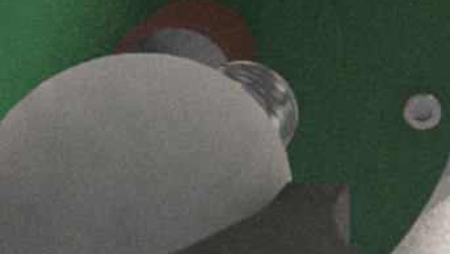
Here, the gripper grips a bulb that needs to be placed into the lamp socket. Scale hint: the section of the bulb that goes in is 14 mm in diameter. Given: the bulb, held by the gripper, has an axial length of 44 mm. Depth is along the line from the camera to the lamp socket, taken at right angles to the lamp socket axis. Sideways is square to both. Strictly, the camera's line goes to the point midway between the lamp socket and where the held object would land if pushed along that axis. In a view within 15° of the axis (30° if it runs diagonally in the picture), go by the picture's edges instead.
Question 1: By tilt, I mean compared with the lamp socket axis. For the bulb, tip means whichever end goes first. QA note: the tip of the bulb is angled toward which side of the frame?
Right
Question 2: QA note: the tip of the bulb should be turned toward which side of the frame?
Left
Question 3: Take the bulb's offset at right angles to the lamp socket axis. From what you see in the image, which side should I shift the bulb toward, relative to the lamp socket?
The left
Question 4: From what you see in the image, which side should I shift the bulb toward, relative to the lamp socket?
The left
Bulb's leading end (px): (247, 110)
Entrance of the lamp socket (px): (175, 80)
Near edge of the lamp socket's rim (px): (202, 35)
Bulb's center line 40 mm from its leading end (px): (92, 236)
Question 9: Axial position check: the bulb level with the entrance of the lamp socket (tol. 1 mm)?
No
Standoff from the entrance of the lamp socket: 15.6 mm
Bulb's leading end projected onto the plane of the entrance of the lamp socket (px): (259, 81)
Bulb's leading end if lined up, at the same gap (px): (151, 109)
